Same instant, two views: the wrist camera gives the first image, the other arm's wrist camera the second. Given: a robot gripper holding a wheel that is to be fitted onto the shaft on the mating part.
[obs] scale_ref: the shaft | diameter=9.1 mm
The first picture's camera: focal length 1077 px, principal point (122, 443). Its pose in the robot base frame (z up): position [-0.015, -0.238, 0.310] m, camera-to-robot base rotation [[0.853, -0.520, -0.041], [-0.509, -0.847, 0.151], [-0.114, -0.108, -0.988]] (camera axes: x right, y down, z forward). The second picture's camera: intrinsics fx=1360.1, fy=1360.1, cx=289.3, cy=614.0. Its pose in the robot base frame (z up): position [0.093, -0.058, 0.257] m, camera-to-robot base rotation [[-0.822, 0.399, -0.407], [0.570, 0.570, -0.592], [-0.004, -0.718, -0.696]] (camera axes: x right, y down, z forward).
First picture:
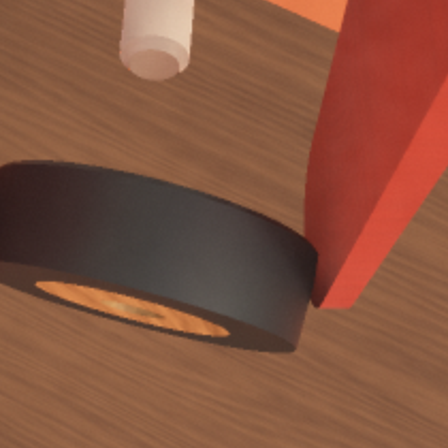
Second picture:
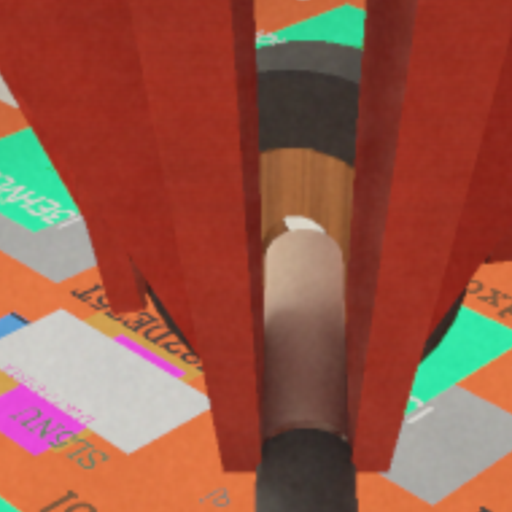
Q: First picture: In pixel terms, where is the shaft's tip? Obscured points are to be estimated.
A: (153, 65)
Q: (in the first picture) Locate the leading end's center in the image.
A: (156, 216)
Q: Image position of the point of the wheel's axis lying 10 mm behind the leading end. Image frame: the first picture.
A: (138, 287)
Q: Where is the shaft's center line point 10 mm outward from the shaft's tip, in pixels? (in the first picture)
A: (147, 133)
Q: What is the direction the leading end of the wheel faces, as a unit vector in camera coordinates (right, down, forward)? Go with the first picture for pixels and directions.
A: [0.25, -0.97, -0.02]
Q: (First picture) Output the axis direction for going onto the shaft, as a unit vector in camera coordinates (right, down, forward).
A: [0.09, -0.96, 0.25]
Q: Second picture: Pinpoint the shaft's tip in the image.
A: (303, 254)
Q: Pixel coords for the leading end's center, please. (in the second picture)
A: (297, 250)
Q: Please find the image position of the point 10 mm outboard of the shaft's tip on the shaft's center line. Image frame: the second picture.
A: (303, 202)
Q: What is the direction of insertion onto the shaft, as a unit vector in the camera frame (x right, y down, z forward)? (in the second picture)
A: [0.00, 0.80, -0.60]
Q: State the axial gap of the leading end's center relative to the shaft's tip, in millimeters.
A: 15.7 mm
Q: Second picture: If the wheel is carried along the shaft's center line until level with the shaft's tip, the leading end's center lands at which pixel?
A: (297, 330)
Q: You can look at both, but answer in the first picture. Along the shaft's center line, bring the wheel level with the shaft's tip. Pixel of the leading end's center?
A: (165, 115)
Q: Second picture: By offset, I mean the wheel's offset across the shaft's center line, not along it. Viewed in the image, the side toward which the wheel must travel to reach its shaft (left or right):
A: Right
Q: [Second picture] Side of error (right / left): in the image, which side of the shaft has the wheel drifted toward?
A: Left
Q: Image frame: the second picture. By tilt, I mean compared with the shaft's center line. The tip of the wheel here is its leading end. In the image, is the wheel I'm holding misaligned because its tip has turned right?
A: No
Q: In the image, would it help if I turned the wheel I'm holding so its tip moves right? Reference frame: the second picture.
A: Yes
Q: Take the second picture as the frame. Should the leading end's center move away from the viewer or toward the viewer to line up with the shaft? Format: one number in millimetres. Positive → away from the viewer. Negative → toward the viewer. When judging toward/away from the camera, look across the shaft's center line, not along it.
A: -11.8
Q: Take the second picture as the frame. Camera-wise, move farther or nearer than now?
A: Nearer
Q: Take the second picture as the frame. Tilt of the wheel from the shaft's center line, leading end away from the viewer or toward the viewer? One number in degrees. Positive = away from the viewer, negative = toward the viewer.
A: -14.6
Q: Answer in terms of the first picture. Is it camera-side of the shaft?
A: No.
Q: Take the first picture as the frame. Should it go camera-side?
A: Yes.
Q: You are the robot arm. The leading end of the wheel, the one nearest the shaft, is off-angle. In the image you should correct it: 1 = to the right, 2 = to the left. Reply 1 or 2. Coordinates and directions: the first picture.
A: 2
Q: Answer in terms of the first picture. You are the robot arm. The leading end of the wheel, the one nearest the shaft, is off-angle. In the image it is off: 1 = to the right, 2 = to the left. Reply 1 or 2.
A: 1
